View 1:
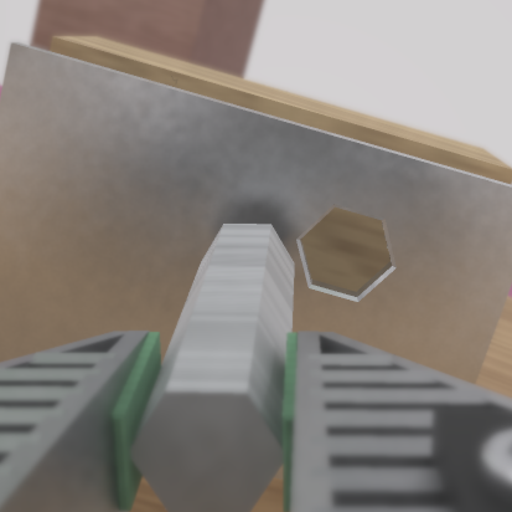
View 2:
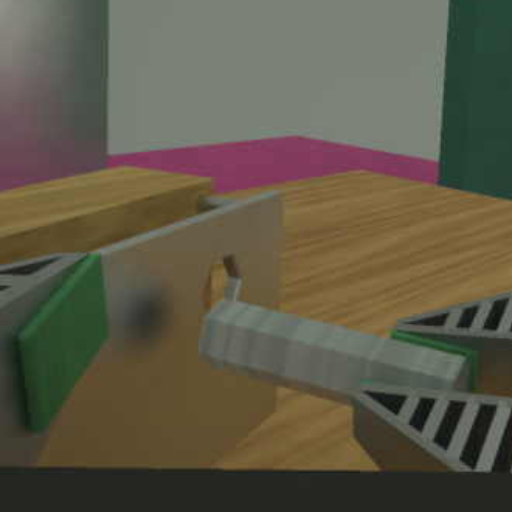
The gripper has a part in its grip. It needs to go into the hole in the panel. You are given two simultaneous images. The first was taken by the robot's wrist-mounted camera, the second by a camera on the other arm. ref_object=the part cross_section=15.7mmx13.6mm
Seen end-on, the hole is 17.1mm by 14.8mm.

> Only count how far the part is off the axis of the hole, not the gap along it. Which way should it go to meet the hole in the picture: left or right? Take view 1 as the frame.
Right
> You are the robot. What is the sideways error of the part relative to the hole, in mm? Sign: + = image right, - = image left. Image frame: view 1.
-16.8 mm
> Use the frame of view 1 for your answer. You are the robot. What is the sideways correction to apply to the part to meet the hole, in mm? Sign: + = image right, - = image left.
+16.8 mm
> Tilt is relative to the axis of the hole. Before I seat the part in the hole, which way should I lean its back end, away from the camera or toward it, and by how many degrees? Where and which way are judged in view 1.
Toward the camera, by 3 degrees.
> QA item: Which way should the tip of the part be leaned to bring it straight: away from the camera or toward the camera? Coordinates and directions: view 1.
The tip should be leaned 3° away from the camera.
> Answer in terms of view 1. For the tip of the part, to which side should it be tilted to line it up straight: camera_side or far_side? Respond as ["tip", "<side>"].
["tip", "far_side"]
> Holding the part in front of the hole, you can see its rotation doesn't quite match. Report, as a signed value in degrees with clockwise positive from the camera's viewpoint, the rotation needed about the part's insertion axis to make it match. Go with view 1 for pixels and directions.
+15 degrees
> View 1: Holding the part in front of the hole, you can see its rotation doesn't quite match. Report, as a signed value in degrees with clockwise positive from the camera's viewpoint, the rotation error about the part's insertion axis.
-15 degrees
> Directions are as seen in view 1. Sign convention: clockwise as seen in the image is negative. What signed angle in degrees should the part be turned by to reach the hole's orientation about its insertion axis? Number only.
-15
